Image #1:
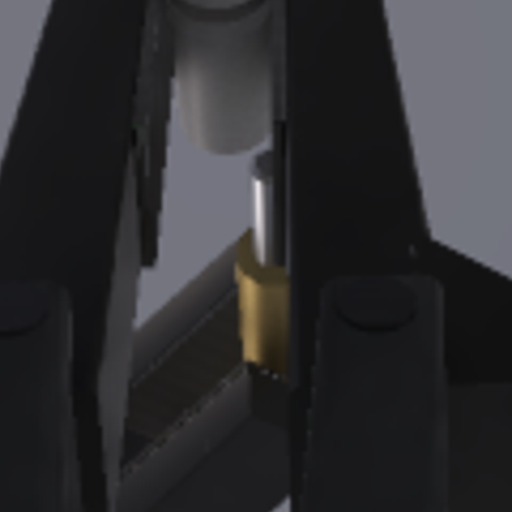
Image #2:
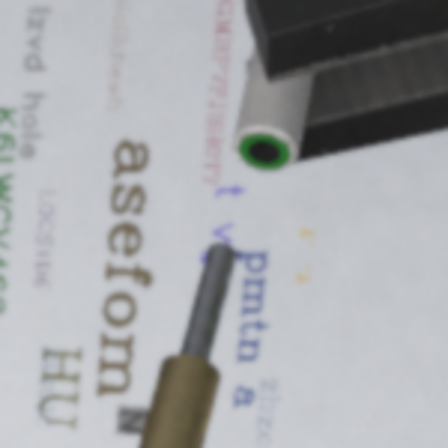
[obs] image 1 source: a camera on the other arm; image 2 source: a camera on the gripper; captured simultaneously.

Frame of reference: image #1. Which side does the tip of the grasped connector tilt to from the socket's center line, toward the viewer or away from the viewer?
Toward

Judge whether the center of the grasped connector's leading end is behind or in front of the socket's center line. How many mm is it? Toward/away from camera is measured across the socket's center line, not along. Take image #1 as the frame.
2.9 mm behind
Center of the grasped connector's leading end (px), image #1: (270, 163)
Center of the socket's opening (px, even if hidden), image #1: (228, 116)
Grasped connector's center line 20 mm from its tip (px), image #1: (274, 261)
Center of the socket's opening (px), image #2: (264, 152)
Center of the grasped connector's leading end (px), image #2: (223, 248)
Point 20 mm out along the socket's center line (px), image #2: (235, 285)
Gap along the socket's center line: 12.5 mm
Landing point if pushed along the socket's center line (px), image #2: (241, 167)
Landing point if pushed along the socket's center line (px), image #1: (267, 86)

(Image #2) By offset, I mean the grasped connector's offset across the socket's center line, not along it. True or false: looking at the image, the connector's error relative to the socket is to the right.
False

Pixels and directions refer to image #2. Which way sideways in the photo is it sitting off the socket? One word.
left
